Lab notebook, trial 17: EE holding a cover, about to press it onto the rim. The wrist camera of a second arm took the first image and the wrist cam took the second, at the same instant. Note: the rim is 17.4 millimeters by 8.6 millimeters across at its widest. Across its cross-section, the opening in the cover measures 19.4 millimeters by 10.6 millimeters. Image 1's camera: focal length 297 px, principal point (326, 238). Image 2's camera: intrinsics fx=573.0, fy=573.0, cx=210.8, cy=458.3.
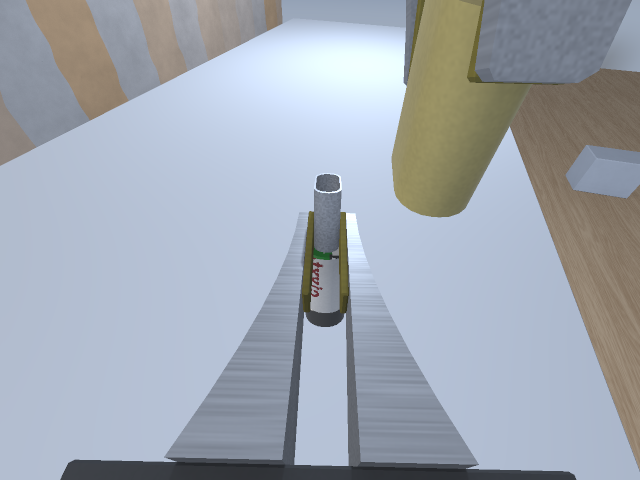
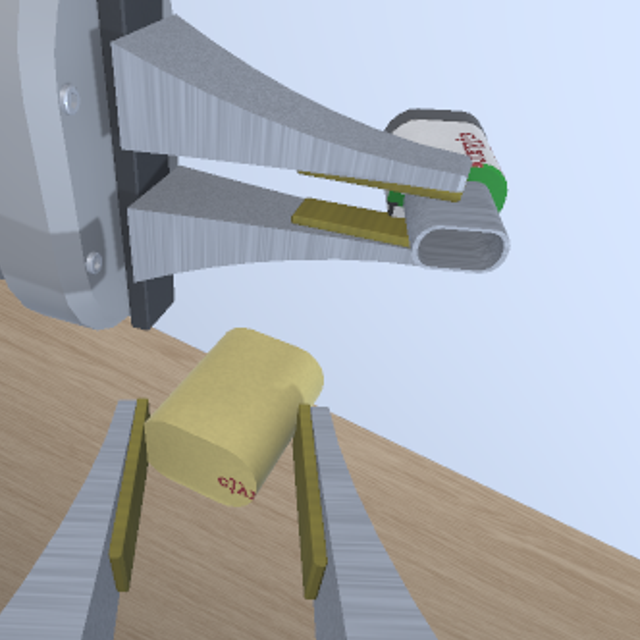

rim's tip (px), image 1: (328, 182)
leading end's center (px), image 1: (427, 176)
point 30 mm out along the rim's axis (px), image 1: (330, 77)
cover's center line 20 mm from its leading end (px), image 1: (463, 74)
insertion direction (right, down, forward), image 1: [-0.02, 0.85, 0.53]
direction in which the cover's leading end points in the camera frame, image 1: [-0.01, 0.62, 0.79]
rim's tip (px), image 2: (460, 250)
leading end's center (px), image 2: (270, 366)
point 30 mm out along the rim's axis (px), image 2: (487, 345)
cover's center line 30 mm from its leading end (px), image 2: (197, 461)
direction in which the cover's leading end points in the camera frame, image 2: [0.48, -0.64, 0.60]
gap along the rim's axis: 15 mm
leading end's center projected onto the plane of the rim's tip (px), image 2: (276, 324)
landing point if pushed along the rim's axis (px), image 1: (414, 237)
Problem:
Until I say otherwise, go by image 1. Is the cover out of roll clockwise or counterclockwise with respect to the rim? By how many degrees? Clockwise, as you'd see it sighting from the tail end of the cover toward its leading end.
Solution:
clockwise, 4 deg
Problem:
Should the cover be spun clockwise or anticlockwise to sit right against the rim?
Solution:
anticlockwise
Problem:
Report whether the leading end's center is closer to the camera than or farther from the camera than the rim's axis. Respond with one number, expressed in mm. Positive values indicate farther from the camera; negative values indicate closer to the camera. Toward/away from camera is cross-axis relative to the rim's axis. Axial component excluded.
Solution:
-30
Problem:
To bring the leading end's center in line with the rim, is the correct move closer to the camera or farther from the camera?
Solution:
farther
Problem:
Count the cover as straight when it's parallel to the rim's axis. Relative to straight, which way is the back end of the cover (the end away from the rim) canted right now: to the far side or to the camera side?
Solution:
Camera side
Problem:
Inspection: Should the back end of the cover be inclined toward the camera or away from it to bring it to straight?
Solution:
The back end should be inclined 20° away from the camera.
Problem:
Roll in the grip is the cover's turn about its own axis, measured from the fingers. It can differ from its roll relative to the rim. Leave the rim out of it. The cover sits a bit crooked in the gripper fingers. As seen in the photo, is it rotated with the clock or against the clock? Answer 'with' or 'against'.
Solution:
with
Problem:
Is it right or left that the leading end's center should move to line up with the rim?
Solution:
left
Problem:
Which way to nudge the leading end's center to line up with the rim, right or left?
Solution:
left
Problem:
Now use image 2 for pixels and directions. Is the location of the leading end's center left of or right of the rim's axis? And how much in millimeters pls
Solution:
left, 36 mm
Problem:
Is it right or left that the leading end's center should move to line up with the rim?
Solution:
right
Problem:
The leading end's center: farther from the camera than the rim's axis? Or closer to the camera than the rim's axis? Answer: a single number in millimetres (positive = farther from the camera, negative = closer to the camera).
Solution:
12
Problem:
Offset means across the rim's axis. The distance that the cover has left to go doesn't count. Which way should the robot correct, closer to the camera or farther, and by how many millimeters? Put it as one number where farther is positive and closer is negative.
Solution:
-12 mm
